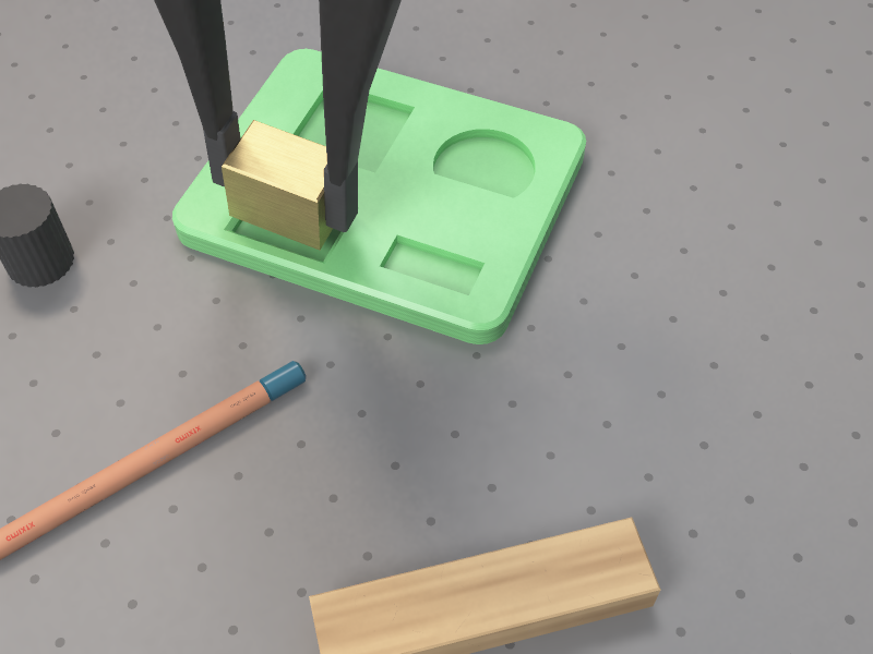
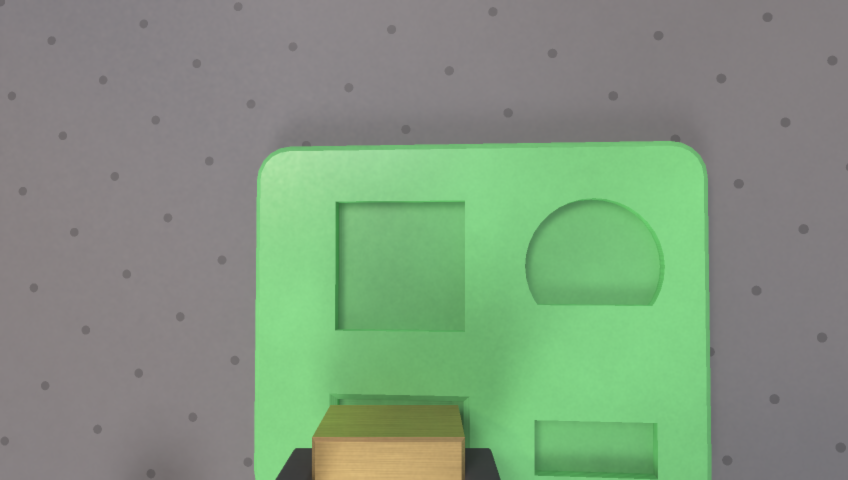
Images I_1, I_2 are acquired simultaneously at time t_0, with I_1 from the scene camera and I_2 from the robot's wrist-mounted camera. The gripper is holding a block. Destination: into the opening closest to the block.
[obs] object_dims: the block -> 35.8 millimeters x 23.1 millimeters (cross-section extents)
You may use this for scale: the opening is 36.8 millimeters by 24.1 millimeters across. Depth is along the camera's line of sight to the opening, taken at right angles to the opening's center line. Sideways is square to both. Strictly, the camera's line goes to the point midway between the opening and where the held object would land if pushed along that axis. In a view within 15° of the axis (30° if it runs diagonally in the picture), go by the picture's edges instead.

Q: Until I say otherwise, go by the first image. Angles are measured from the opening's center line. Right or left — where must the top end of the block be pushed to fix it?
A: It must be pushed to the left.
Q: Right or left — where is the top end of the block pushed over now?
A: It is pushed over to the right.
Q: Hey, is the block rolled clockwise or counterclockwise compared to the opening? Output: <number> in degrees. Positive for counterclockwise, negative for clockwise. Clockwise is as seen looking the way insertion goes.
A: 0.0
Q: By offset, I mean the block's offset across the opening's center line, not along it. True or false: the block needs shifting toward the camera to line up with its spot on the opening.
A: True
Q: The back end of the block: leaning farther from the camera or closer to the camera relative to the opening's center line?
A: closer
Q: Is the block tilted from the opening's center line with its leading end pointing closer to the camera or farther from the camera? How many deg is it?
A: 4.1 degrees farther
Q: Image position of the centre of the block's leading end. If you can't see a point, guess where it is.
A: (289, 210)
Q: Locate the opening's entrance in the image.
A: (291, 218)
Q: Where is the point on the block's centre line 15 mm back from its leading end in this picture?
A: (286, 184)
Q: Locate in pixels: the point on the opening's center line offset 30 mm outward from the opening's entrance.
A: (281, 161)
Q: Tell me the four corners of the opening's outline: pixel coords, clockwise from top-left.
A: (262, 181), (351, 210), (322, 258), (230, 227)
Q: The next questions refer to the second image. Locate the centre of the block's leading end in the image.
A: (394, 445)
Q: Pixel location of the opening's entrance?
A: (399, 444)
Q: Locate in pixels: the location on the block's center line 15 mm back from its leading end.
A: (391, 465)
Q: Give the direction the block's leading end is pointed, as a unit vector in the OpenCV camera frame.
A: [0.00, 0.00, 1.00]
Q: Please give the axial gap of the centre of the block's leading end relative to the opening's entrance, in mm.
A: 3.3
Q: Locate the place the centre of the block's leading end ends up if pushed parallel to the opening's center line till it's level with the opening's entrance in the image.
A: (395, 441)
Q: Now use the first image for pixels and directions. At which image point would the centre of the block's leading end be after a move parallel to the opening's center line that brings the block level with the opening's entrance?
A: (290, 216)
